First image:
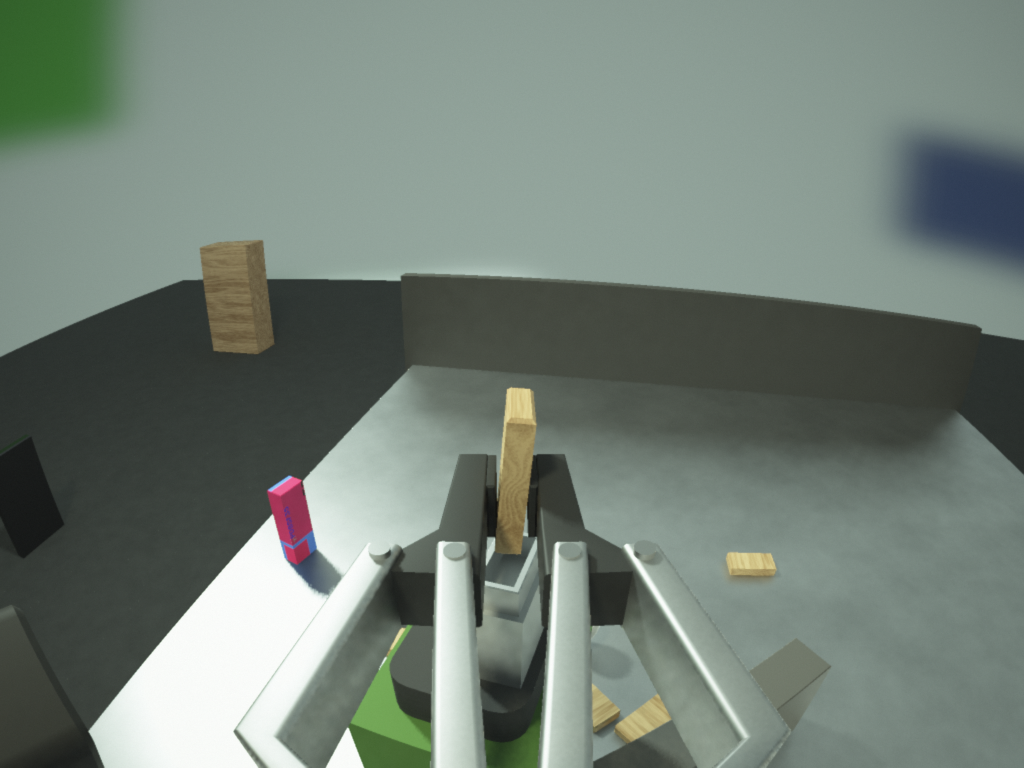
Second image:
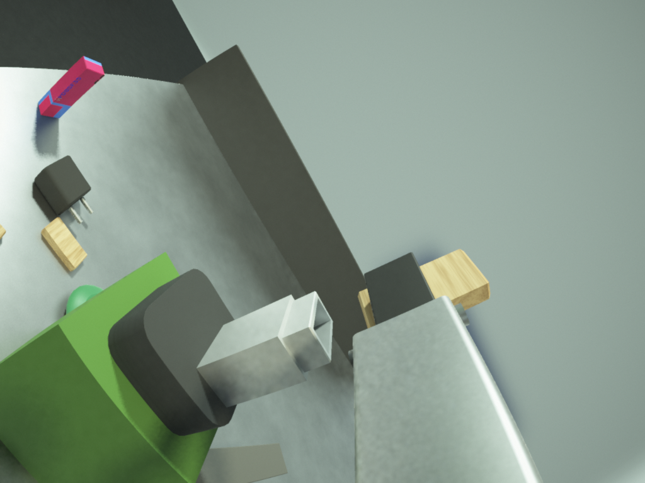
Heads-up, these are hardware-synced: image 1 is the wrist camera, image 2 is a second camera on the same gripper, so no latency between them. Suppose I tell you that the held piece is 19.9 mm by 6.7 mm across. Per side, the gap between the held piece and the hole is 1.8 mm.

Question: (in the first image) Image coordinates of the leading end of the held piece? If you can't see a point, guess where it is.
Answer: (507, 533)

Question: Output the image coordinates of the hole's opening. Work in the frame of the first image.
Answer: (508, 558)

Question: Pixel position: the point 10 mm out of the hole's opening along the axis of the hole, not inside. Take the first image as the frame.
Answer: (509, 531)

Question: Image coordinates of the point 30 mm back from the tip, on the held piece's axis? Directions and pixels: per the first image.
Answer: (517, 435)

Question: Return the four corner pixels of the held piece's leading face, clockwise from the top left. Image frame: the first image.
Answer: (499, 513), (516, 515), (516, 554), (498, 553)

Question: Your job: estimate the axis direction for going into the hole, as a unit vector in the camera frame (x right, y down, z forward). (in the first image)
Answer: [-0.01, 0.92, 0.39]

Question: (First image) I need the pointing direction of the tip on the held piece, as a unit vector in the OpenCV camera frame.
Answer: [-0.09, 0.93, 0.36]

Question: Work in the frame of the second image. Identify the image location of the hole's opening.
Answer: (322, 323)

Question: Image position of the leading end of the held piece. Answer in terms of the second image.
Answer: (365, 319)

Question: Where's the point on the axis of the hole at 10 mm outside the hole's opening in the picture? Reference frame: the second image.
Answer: (349, 312)

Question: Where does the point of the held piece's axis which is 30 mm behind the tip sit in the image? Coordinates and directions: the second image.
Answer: (452, 282)

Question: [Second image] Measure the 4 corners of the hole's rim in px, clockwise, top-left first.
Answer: (317, 297), (330, 319), (328, 354), (313, 328)

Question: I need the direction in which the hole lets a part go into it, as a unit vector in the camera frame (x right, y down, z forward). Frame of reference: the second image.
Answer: [-0.89, 0.43, 0.16]

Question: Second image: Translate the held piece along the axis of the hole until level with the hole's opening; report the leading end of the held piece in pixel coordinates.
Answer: (324, 337)

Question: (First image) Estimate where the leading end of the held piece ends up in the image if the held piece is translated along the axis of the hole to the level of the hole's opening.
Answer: (507, 573)

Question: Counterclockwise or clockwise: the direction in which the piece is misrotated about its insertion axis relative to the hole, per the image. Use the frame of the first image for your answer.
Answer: counterclockwise

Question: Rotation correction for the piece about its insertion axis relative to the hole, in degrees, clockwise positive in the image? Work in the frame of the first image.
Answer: +17

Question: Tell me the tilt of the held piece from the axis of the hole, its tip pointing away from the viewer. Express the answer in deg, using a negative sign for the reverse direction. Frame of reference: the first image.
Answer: -1

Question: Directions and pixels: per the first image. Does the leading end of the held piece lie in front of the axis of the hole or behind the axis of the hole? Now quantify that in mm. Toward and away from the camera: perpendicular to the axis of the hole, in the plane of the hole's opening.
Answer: in front, 7 mm

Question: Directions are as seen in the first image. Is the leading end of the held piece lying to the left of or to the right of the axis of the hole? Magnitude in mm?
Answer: 0 mm

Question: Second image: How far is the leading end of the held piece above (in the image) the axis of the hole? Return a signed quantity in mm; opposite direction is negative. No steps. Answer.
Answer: -4

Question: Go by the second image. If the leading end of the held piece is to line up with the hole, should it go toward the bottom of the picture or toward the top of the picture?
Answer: up

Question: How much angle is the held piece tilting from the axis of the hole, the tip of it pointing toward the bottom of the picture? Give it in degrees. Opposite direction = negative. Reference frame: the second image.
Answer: -2

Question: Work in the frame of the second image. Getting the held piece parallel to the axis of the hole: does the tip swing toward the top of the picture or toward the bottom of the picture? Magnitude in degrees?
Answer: down, 2 degrees
